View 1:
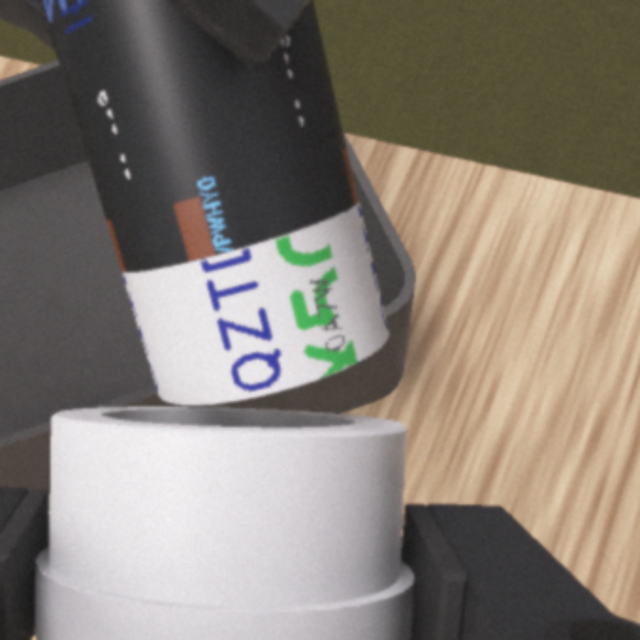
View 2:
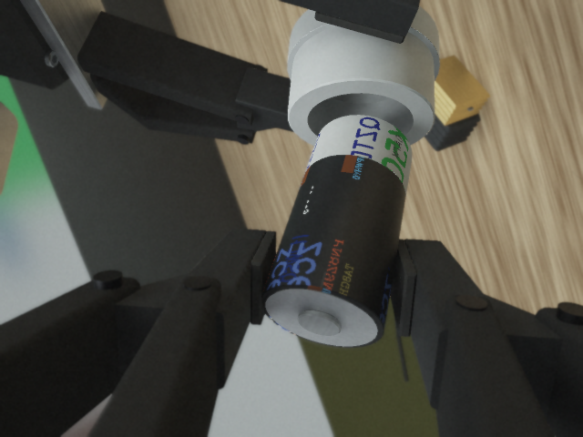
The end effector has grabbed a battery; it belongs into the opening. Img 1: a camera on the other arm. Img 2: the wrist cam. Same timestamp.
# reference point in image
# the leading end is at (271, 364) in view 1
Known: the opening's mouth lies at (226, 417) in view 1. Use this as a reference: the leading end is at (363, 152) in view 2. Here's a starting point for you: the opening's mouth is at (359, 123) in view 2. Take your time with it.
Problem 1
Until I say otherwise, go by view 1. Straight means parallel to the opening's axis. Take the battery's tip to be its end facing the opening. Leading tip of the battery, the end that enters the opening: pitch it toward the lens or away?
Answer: Toward the lens
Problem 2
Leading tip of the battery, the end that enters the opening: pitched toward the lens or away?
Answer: Away
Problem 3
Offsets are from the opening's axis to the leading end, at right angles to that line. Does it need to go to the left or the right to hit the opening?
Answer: left
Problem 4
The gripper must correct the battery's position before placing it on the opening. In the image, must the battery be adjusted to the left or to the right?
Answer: To the left
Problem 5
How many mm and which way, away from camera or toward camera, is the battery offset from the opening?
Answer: 2 mm away from the camera.
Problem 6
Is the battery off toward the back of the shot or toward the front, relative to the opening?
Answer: Toward the back
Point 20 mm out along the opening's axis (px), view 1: (232, 232)
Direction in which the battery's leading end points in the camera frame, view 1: [0.28, 0.92, 0.27]
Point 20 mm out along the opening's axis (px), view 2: (356, 193)
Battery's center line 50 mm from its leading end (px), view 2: (320, 320)
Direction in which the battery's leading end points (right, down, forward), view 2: [0.26, -0.76, 0.59]
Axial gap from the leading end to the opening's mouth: 0.006 m
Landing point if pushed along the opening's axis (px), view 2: (363, 133)
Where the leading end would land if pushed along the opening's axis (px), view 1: (269, 417)
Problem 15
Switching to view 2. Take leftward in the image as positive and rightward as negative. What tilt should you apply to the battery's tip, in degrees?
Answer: 9°
